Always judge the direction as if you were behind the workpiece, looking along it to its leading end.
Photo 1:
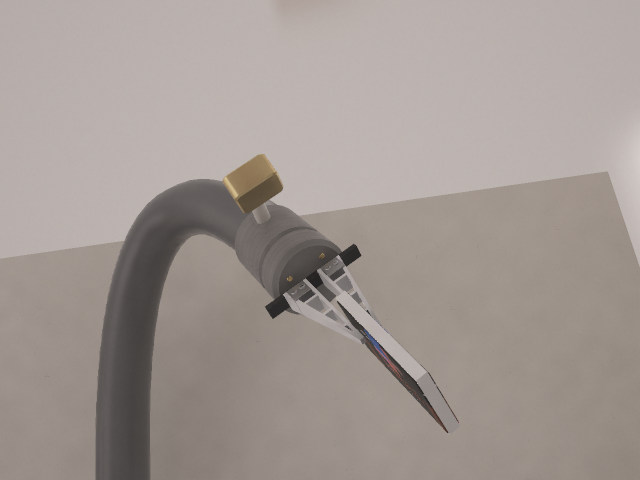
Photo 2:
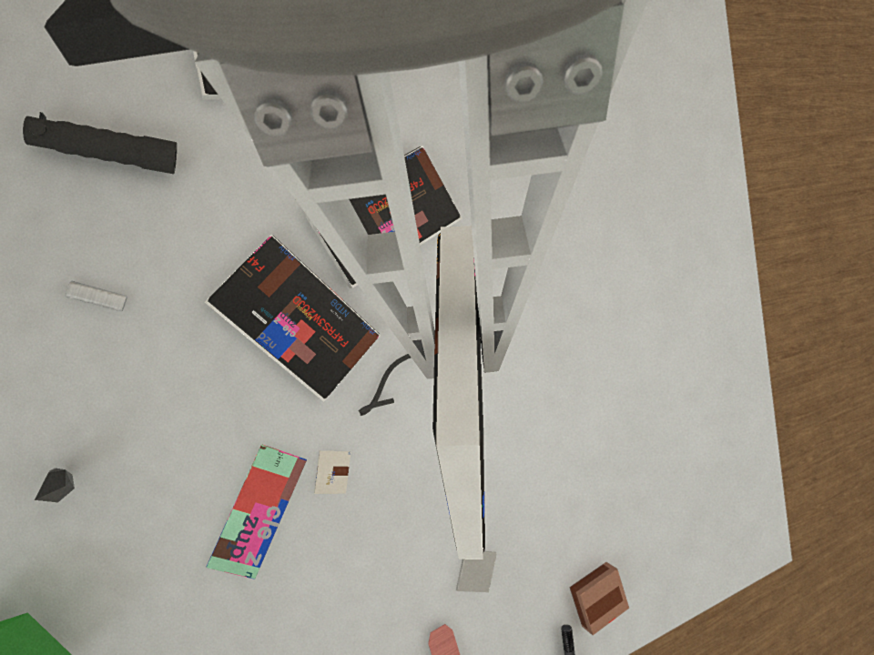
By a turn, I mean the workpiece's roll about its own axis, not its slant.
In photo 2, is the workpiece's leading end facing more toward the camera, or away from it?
away
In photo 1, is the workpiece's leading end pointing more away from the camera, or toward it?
toward
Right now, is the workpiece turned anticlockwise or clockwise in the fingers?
clockwise
